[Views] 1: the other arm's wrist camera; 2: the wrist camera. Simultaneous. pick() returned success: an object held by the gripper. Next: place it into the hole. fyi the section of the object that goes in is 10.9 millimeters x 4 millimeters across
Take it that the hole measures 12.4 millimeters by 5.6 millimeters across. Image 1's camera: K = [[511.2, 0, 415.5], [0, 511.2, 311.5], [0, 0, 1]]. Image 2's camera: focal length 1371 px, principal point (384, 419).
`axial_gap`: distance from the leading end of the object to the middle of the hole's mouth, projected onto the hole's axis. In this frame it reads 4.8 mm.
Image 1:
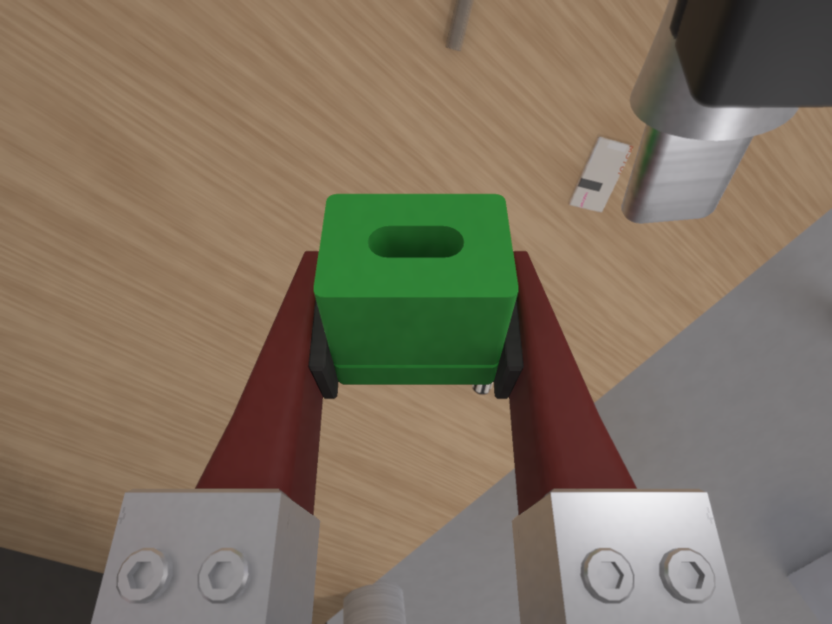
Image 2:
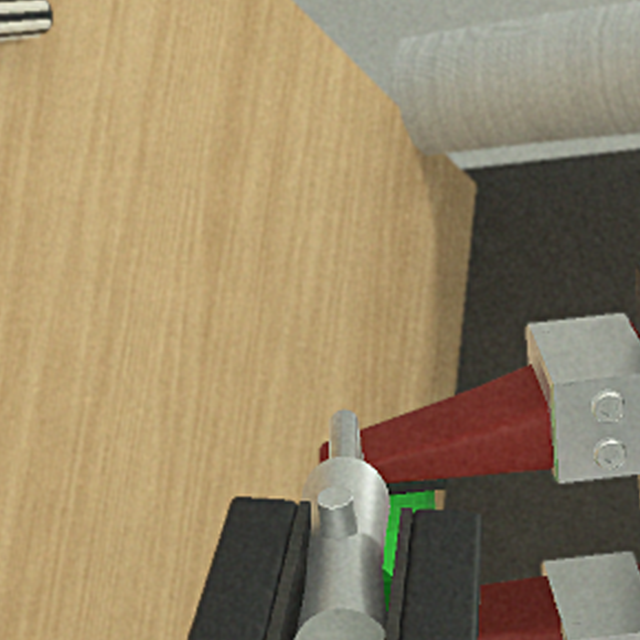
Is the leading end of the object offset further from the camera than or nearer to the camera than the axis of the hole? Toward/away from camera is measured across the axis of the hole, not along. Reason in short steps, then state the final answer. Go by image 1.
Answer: Image 1: tip at (666, 209), hole at (415, 241)
Image 2: tip at (346, 439), hole at (377, 601)
Let g be the gap along the axis, d the offset away from image 1's camera, and s the offset to the right in image 1
s ≈ 28.8 mm
In image 1 it looks 3.9 mm out along the axis: 0.68 g + 0.7 d - 0.23 s = 3.9
In image 2 it looks -7.2 mm across the axis (right is positive): -0.99 d + 0.12 s = -7.2
Solving: g = 4.4 mm, d = 10.8 mm
Answer: Further
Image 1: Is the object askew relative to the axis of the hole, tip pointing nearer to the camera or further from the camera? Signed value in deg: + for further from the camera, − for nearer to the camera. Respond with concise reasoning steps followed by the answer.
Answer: Tip at (666, 209)
10 mm back along its center line: (693, 144)
If it were straight, that would be at (704, 139)
The difference has a component of 5.7 px nearer to the camera
At about 5.63 px/mm, that's 5.7 / 5.63 = 1.0 mm
Its tail end leans asin(1.0 / 10) = 6° that way, so its tip points further from the camera
Answer: 6
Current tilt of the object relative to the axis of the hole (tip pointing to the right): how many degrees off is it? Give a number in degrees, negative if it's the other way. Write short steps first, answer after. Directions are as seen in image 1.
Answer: Tip at (666, 209)
10 mm back along its center line: (693, 144)
If it were straight, that would be at (704, 139)
The difference has a component of 10.7 px to the left
At about 10.05 px/mm, that's 10.7 / 10.05 = 1.1 mm
Its tail end leans asin(1.1 / 10) = 6° that way, so its tip points to the right
Answer: 6
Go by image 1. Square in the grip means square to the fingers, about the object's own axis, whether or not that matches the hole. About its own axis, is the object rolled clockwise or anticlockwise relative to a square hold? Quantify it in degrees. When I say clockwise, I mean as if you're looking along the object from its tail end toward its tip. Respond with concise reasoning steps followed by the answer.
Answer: Across its tip, its midline runs from (623, 212) to (710, 205)
Square in the fingers, that would run from (622, 209) to (711, 209)
So it's rolled about 7° anticlockwise
Answer: 7 deg anticlockwise
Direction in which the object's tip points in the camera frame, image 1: [0.13, 0.51, 0.85]
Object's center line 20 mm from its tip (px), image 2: (345, 522)
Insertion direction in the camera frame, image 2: [0.06, -0.42, 0.90]
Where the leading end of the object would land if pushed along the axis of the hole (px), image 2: (349, 425)
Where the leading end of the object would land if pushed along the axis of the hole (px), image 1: (651, 236)
